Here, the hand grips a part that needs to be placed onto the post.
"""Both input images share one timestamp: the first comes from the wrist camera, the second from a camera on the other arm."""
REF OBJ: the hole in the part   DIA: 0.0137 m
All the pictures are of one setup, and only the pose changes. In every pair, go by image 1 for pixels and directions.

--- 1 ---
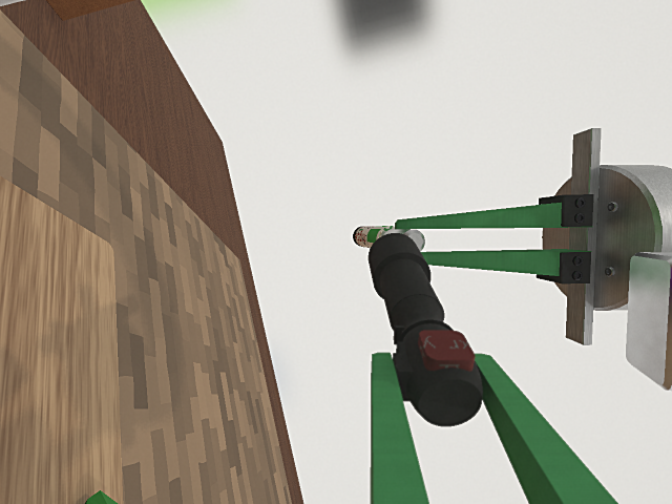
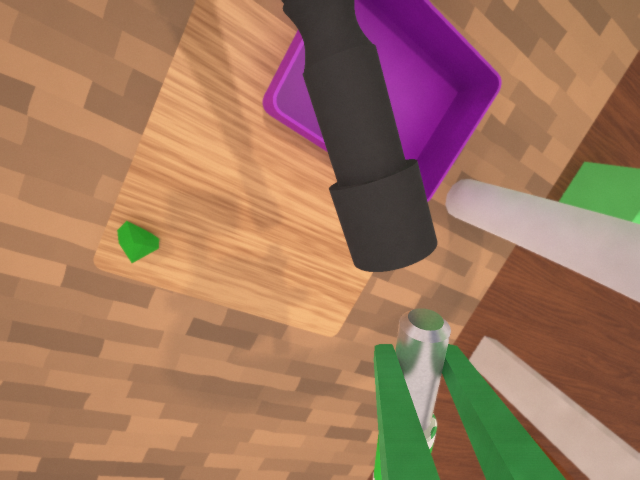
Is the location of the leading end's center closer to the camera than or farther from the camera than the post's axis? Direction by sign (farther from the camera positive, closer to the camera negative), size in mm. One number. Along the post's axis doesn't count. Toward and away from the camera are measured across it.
-13.5
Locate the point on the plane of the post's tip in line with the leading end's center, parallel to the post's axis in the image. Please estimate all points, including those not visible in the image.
[386, 254]
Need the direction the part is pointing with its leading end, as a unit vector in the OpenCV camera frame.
[0.00, -0.39, 0.92]

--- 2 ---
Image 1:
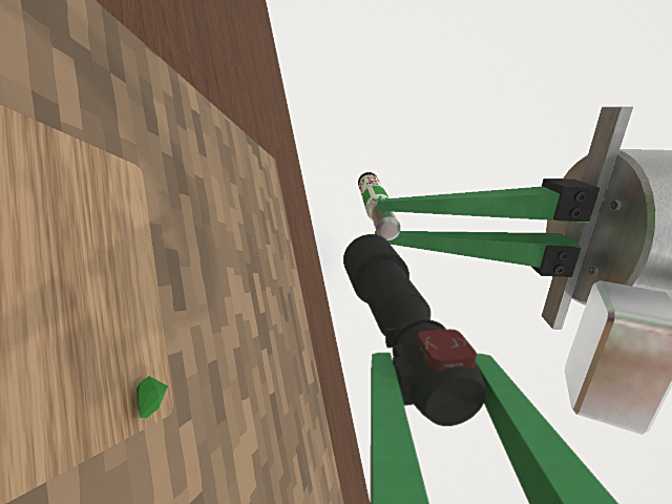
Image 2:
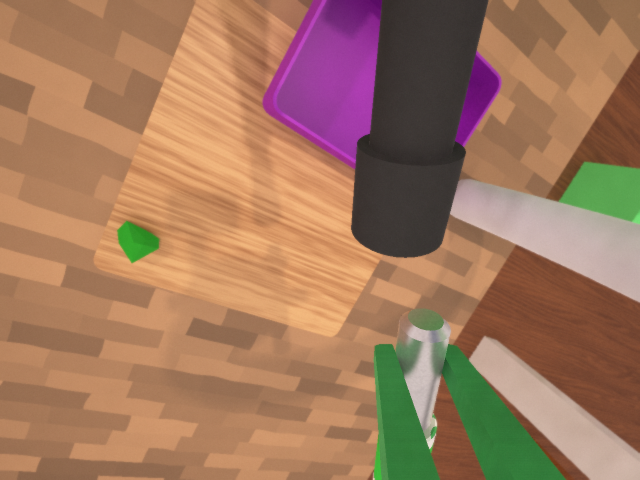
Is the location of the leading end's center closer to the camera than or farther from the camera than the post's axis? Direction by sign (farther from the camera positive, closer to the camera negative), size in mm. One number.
2.6
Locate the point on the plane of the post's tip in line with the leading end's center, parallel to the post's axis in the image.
[364, 242]
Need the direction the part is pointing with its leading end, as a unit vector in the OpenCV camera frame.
[-0.16, -0.38, 0.91]

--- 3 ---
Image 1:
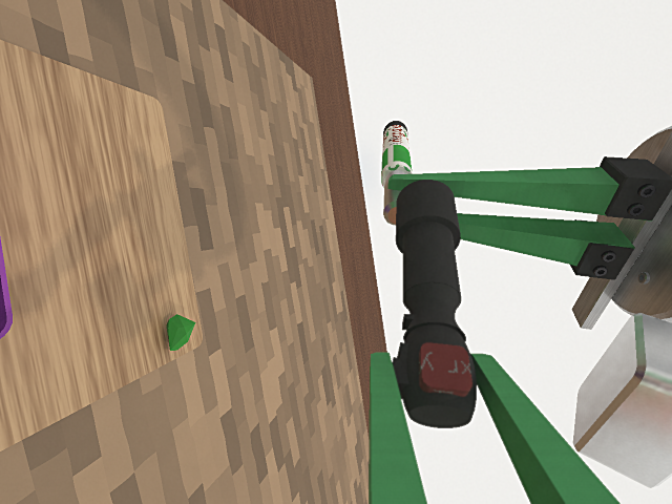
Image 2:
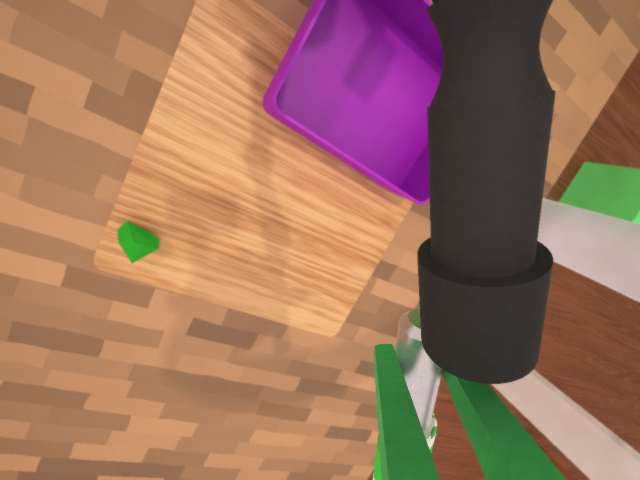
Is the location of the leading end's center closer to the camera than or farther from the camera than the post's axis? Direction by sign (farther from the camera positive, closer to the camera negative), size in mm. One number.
-5.8
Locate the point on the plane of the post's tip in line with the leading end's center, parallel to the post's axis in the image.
[424, 200]
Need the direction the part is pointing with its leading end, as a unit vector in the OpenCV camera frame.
[0.14, -0.71, 0.69]
